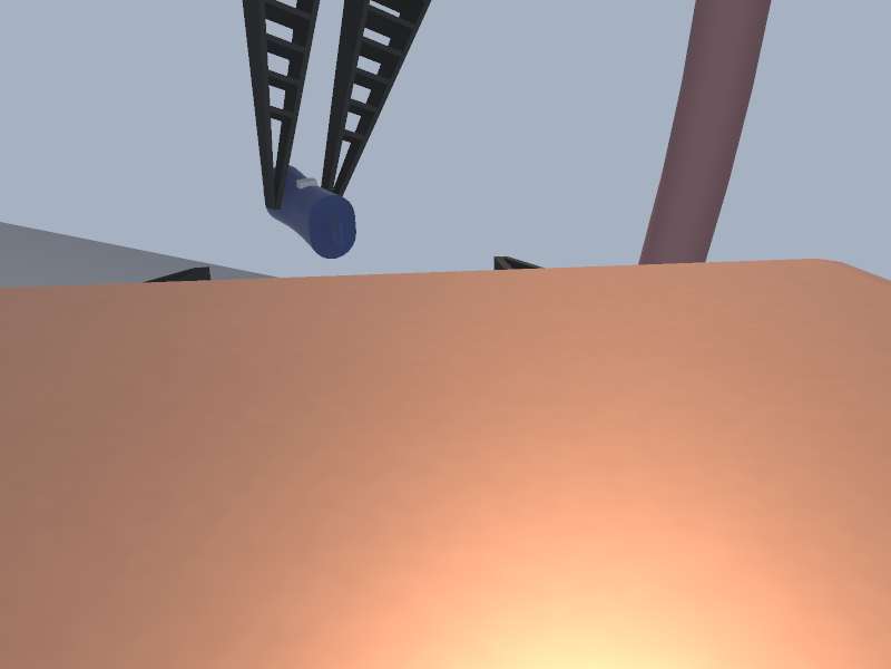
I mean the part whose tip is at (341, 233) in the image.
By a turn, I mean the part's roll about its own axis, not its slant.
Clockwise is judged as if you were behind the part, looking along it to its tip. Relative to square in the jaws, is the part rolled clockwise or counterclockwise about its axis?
Clockwise

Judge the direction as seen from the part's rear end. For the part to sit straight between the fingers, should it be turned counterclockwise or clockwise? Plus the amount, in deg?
Counterclockwise, 22.9°

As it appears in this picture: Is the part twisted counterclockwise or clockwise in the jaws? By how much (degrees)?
Counterclockwise, 22.9°

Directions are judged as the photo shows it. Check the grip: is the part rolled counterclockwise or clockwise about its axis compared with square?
Counterclockwise
